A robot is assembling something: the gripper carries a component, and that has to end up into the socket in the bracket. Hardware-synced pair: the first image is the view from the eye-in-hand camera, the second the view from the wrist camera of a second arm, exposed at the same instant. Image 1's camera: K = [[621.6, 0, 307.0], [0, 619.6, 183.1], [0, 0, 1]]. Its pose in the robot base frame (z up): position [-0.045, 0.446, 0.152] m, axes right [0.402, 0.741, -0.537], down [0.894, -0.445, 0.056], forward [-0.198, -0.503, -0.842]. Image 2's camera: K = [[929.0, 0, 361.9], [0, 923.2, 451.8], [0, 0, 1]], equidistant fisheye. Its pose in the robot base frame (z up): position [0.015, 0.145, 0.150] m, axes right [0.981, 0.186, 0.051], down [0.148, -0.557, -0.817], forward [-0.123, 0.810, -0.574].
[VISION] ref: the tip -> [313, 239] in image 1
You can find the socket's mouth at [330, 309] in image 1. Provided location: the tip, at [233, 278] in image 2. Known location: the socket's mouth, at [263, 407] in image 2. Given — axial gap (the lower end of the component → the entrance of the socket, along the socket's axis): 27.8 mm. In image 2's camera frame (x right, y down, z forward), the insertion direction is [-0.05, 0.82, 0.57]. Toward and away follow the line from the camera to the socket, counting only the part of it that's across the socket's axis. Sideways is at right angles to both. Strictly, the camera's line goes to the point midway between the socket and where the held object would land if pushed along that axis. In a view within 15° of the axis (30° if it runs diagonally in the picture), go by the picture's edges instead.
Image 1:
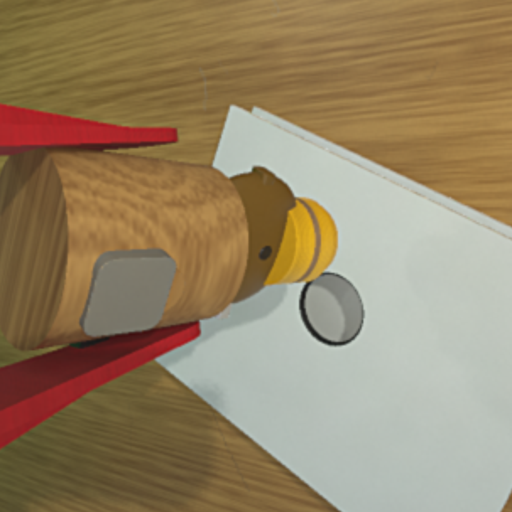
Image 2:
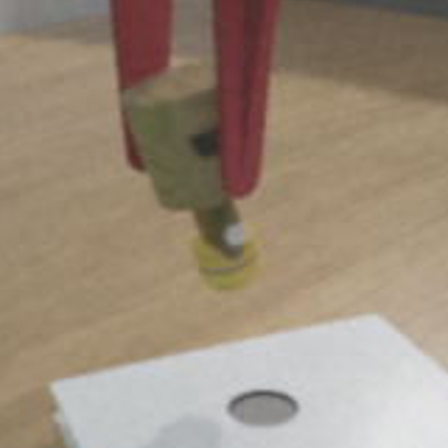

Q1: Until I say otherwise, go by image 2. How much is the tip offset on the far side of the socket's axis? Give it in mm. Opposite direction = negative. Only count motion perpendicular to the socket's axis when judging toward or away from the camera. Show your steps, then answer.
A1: Image 2: tip at [233, 278], socket at [263, 407]
Image 1: tip at [313, 239], socket at [330, 309]
Let g be the gap along the axis, d the offset away from image 2's camera, and s the offset to the right in image 2
s ≈ -7.9 mm
In image 2 it looks 36.9 mm out along the axis: 0.84 g + 0.54 d + 0.01 s = 36.9
In image 1 it looks -2.6 mm out along the axis: 0.55 g - 0.79 d - 0.25 s = -2.6
Solving: g = 27.8 mm, d = 25.2 mm
Answer: 25.2
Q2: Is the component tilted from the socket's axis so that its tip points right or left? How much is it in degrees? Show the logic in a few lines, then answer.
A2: Tip at [233, 278]
50 mm back along its center line: [188, 118]
If it were straight, that would be at [232, 108]
The difference has a component of 43.3 px left
At about 3.85 px/mm, that's 43.3 / 3.85 = 11.2 mm
Its tail end leans asin(11.2 / 50) = 13° that way, so its tip points right
Answer: 13° right
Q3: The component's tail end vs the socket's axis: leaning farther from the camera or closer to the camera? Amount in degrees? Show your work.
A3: If it were straight, the component would be seen about 66° from end-on
It's seen about 62° from end-on
Its tail end leans 66 - 62 = 4° closer to the camera, so its tip points farther from the camera
Answer: 4° closer
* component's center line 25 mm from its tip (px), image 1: [218, 241]
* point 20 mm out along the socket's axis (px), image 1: [287, 328]
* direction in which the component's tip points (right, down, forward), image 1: [0.71, 0.05, 0.71]
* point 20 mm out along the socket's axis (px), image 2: [262, 344]
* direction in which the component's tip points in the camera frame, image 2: [0.16, 0.74, 0.65]
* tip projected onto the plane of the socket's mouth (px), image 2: [235, 363]
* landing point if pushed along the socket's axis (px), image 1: [371, 224]
